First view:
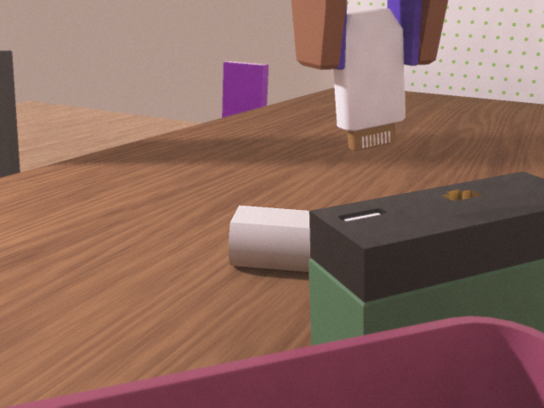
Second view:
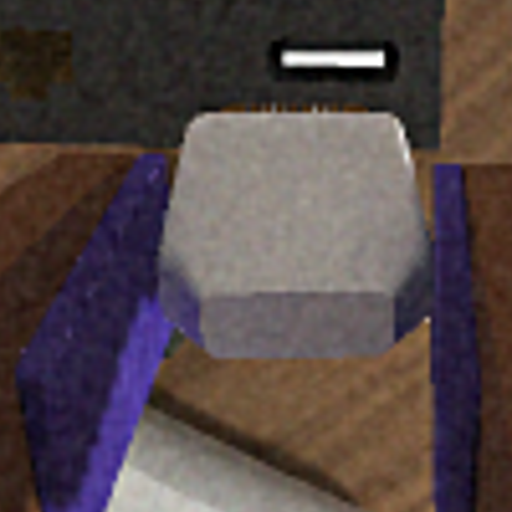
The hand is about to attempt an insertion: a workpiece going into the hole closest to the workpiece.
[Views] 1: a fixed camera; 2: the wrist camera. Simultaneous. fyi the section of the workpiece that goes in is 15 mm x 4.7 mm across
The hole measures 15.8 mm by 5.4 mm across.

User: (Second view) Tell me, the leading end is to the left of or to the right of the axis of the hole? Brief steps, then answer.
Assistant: Leading end at (294, 125), hole at (333, 61)
Gap along the axis ≈ 21.9 mm
Pushed straight in, it lands at (304, 59)
Its miss has a component of 28.2 px left
Scale that way ≈ 8.39 px/mm
Offset = 28.2 / 8.39 = 3.4 mm
=> Left
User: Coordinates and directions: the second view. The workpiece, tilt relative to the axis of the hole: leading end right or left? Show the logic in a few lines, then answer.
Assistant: Leading end at (294, 125)
30 mm back along its center line: (296, 265)
If it were straight, that would be at (273, 265)
The difference has a component of 22.6 px right
At about 13.06 px/mm, that's 22.6 / 13.06 = 1.7 mm
Its rear end leans asin(1.7 / 30) = 3° that way, so its leading end points left
=> Left
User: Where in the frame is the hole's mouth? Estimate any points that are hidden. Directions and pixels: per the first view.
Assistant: (362, 214)
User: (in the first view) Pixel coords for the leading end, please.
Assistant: (372, 145)
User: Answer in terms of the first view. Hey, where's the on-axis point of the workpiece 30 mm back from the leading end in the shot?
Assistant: (367, 44)
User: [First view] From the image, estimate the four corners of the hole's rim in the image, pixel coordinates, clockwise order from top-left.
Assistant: (336, 216), (380, 207), (389, 212), (344, 221)
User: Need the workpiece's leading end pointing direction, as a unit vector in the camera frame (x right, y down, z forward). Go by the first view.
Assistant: [0.10, 0.93, 0.34]
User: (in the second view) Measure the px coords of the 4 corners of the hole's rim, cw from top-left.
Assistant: (266, 39), (399, 40), (398, 83), (267, 82)
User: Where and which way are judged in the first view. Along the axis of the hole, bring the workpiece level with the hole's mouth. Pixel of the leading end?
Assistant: (372, 212)
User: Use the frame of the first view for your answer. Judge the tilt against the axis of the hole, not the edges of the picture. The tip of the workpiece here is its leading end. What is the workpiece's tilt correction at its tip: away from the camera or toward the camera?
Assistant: The tip needs 2° toward the camera.
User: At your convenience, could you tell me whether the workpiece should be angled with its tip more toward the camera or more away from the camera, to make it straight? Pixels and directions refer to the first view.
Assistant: Toward
